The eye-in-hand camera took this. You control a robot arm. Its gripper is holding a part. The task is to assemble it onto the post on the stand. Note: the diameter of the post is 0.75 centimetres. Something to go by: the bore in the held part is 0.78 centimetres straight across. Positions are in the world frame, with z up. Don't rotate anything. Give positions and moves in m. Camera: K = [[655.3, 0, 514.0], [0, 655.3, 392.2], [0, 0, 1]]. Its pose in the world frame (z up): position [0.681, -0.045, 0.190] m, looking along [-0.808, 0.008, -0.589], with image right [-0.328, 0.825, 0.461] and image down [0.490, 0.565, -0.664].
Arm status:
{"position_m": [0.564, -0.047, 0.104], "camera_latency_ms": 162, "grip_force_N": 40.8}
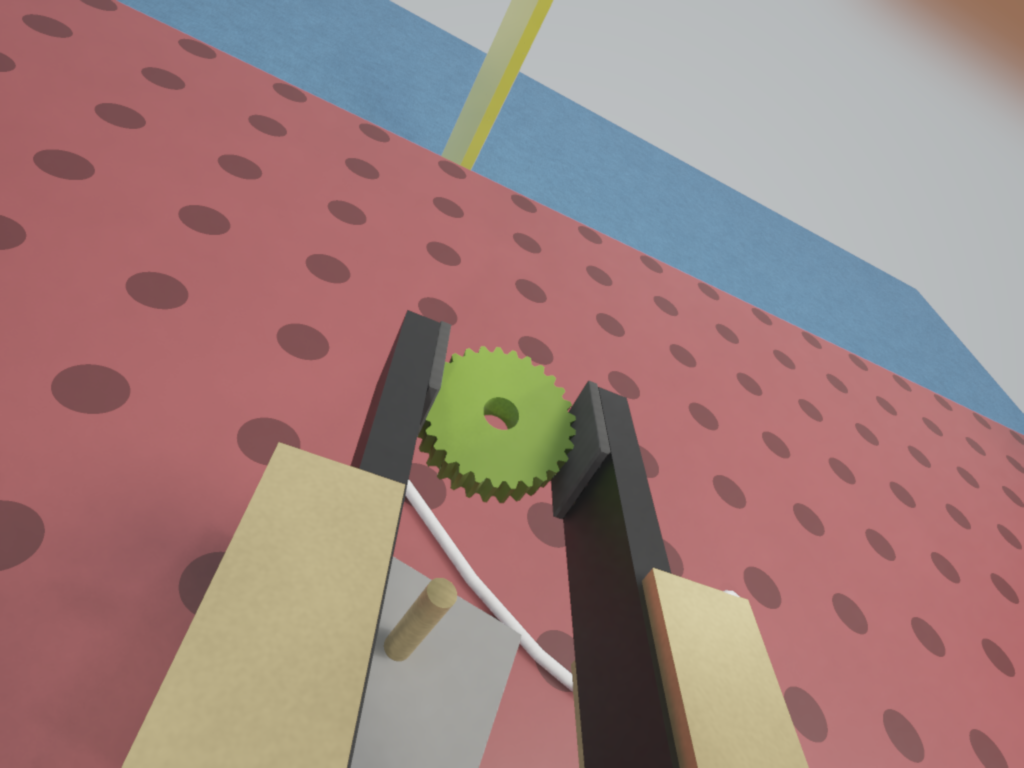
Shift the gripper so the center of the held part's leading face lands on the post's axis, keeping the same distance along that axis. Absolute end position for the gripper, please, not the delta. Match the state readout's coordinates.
[0.580, -0.035, 0.104]
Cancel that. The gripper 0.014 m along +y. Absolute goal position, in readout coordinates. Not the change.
[0.564, -0.033, 0.104]
